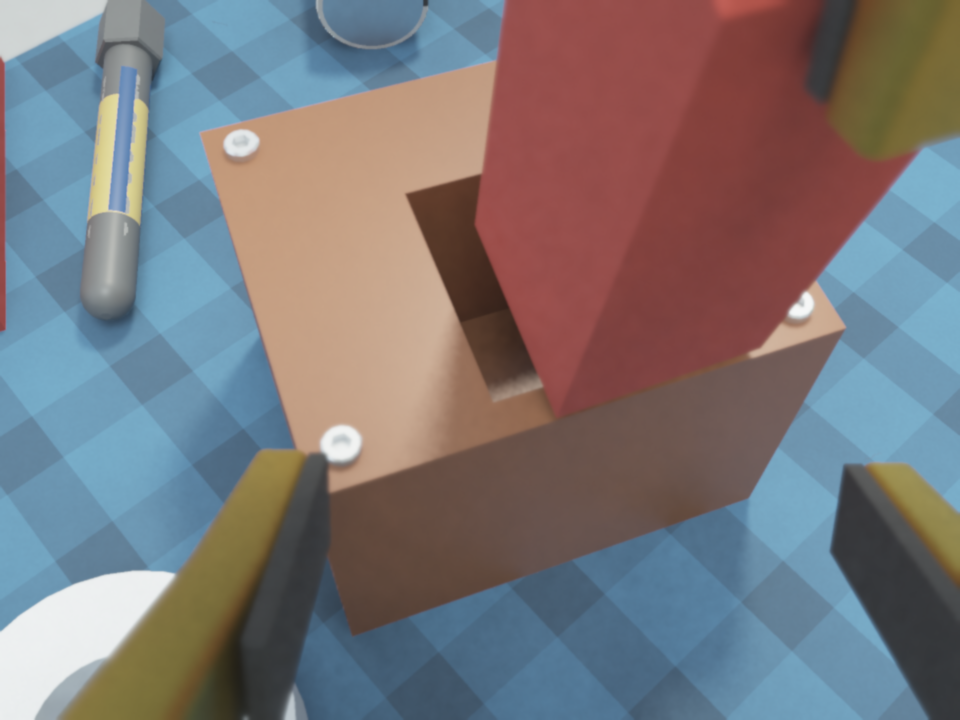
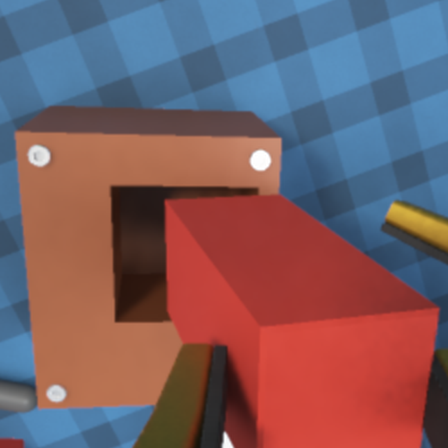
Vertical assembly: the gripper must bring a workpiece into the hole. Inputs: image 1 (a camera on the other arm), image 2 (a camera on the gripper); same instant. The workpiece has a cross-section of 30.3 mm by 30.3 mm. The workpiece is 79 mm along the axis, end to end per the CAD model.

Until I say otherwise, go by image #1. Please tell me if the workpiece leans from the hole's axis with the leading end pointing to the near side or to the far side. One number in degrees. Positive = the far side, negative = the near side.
+9
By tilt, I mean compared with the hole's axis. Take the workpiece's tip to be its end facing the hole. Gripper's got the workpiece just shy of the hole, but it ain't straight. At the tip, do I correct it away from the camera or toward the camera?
Toward
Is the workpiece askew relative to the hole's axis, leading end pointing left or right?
Left
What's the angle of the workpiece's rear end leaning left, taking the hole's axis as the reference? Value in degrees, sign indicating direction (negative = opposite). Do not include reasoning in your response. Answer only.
-5
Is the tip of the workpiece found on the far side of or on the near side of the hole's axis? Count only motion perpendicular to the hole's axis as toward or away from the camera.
Near side
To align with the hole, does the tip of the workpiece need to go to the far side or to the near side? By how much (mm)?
Far side, 7.0 mm
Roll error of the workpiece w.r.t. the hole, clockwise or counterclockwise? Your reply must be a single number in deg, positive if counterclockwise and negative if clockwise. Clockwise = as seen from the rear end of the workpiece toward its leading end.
+1
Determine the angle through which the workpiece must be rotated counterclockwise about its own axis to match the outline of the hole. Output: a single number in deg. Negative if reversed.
-1
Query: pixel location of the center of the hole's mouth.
[570, 256]
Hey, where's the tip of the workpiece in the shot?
[614, 288]
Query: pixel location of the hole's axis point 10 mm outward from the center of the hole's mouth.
[576, 211]
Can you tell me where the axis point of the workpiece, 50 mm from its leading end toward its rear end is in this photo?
[713, 57]
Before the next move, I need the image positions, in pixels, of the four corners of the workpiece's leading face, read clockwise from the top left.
[482, 230], [665, 176], [750, 347], [559, 412]
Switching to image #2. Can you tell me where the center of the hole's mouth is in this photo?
[185, 256]
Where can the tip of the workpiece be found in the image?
[222, 252]
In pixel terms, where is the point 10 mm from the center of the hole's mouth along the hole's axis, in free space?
[187, 268]
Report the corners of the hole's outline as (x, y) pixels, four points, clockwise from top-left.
[110, 185], [259, 187], [253, 320], [115, 322]
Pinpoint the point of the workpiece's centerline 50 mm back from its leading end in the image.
[287, 330]
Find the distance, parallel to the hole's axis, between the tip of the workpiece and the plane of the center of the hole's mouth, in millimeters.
3.7 mm
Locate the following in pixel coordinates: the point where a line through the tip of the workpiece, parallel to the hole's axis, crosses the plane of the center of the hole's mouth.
[221, 248]
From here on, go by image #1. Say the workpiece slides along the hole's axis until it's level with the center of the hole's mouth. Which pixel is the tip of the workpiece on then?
[611, 303]
